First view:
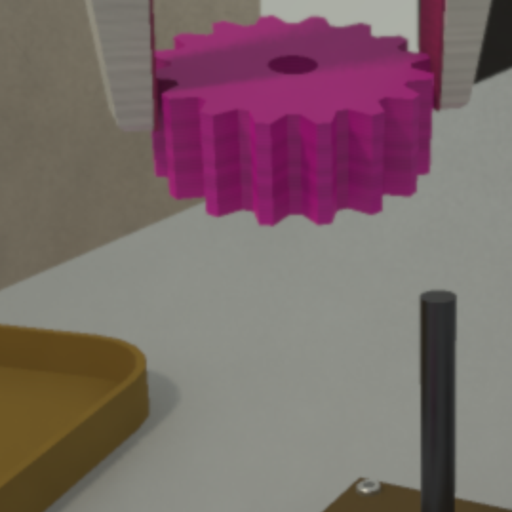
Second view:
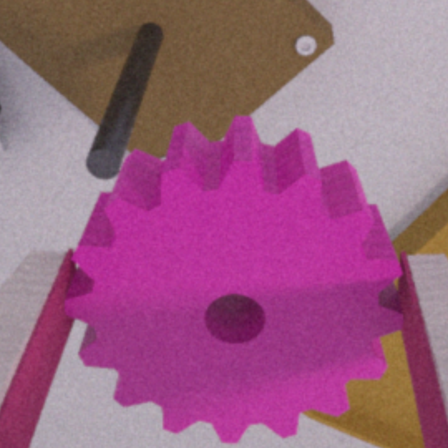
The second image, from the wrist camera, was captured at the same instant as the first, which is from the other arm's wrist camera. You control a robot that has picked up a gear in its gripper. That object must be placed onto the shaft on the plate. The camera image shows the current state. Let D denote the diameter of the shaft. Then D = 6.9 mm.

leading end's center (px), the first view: (295, 160)
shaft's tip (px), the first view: (438, 296)
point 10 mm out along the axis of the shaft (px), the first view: (438, 246)
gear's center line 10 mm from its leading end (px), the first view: (293, 106)
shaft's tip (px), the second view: (102, 165)
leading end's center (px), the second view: (236, 256)
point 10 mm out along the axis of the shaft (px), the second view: (91, 195)
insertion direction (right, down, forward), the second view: [0.00, -0.43, 0.90]
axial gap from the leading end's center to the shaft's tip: 30 mm
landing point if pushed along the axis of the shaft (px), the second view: (244, 153)
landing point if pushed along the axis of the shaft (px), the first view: (300, 321)

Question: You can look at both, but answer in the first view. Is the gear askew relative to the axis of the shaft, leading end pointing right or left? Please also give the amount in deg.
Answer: 1° left

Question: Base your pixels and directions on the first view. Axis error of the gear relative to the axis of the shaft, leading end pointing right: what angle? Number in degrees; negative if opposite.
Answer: -1

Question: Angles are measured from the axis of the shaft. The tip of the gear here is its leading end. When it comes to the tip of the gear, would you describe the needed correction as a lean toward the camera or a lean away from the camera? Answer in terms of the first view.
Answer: Toward

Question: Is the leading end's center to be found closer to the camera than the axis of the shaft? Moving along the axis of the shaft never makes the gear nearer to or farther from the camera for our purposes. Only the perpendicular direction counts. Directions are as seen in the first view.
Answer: yes

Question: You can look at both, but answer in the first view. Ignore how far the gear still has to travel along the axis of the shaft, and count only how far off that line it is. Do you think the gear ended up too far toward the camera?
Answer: Yes

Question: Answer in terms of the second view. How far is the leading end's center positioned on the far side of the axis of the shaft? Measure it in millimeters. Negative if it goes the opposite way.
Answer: -10

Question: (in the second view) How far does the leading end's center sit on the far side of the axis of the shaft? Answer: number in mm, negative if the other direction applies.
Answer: -10
